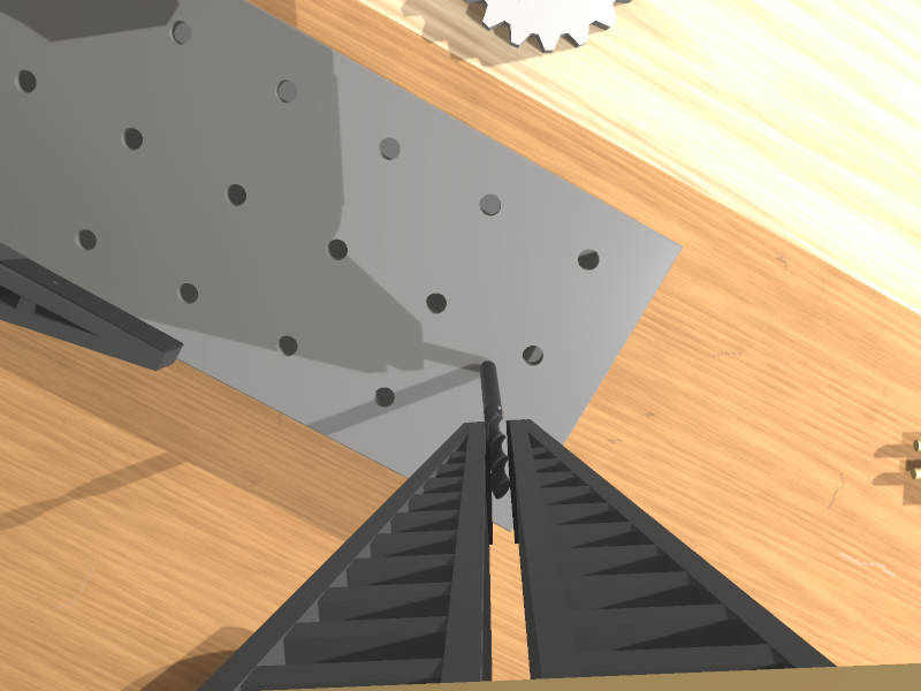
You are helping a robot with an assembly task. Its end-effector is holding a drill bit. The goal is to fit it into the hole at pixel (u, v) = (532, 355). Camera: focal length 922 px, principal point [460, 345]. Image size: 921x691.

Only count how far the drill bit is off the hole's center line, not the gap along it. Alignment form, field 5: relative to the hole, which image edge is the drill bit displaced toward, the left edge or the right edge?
Left edge
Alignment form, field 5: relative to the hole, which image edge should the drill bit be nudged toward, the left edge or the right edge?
Right edge
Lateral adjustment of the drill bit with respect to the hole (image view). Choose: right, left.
Right
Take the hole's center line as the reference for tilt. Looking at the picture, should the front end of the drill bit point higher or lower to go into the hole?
lower
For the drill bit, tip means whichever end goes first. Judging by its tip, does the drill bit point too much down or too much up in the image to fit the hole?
up
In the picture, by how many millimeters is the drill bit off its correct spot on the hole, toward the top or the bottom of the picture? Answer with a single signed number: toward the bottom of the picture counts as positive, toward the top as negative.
+3 mm
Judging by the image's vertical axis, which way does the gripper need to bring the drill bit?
Up
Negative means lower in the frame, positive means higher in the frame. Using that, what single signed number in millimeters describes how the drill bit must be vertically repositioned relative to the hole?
+3 mm
